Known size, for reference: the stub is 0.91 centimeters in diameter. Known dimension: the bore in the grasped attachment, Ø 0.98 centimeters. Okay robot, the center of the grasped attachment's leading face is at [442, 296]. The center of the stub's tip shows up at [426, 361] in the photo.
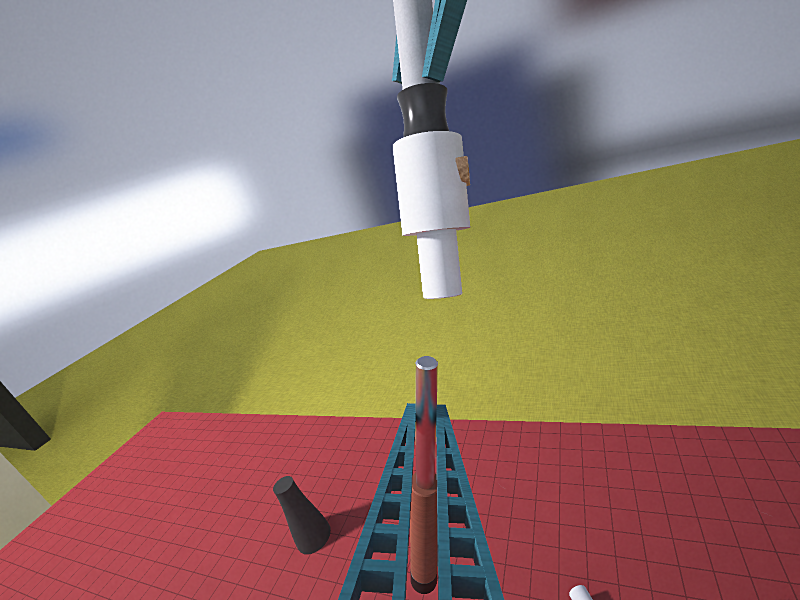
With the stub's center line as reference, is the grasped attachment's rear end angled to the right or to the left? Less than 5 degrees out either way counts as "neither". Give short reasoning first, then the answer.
Leading end at [442, 296]
50 mm back along its center line: [428, 160]
If it were straight, that would be at [447, 156]
The difference has a component of 18.6 px to the left
At about 2.94 px/mm, that's 18.6 / 2.94 = 6.3 mm
Its rear end leans asin(6.3 / 50) = 7° that way, so its leading end points to the right
So: left
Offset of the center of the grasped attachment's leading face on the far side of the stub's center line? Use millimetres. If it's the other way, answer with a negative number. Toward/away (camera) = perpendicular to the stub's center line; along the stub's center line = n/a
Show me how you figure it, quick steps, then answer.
Leading end at [442, 296], stub at [426, 361]
Gap along the axis ≈ 27.8 mm
Pushed straight on, it lands at [440, 356]
Its miss has a component of 5.2 px further from the camera
Scale that way ≈ 1.46 px/mm
Offset = 5.2 / 1.46 = 3.6 mm
So: +3.6
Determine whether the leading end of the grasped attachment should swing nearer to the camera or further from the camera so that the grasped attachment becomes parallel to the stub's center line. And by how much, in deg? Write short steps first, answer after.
If it were straight, the grasped attachment would be seen about 63° from end-on
It's seen about 84° from end-on
Its rear end leans 84 - 63 = 21° further from the camera, so its leading end points nearer to the camera
So: further, 21 degrees
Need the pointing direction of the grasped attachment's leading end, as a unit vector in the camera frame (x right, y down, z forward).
[0.11, 0.99, 0.10]
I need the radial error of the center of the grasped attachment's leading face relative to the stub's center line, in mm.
6.6 mm
